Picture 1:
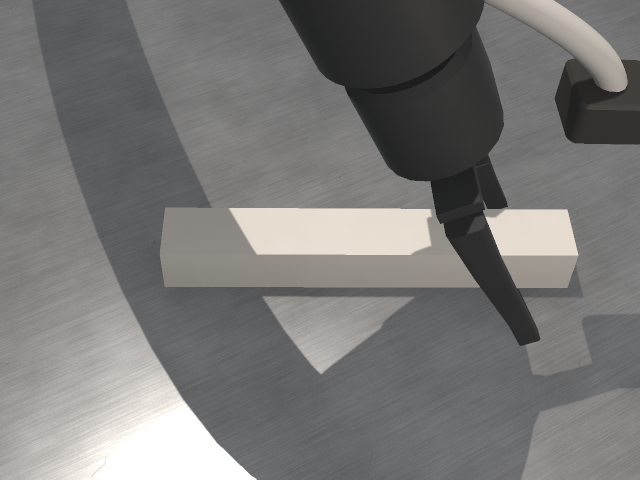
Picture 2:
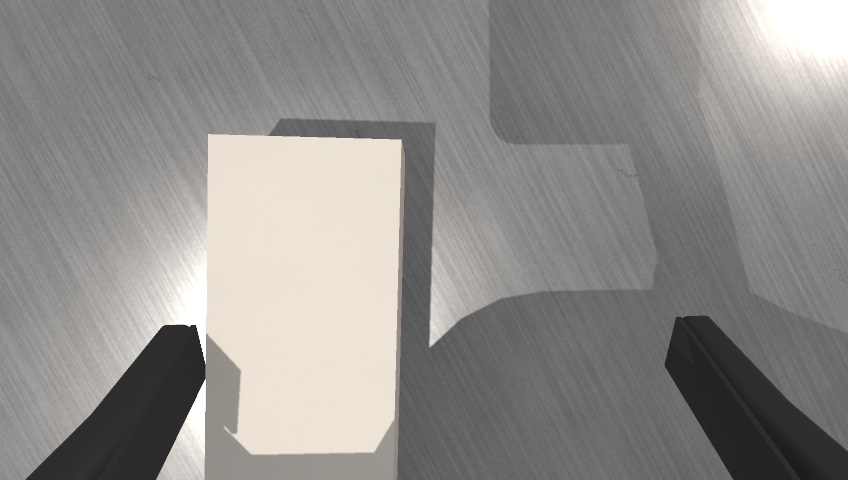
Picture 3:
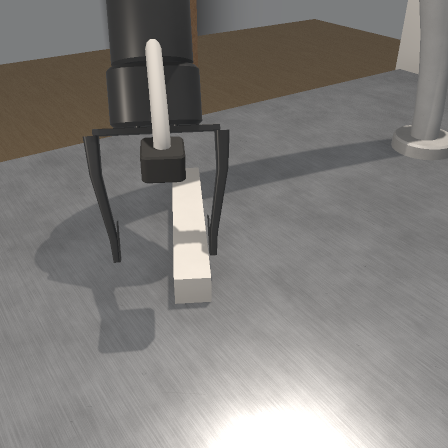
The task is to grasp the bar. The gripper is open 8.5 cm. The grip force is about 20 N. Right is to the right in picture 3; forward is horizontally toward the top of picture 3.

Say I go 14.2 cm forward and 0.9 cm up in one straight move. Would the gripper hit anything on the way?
No.
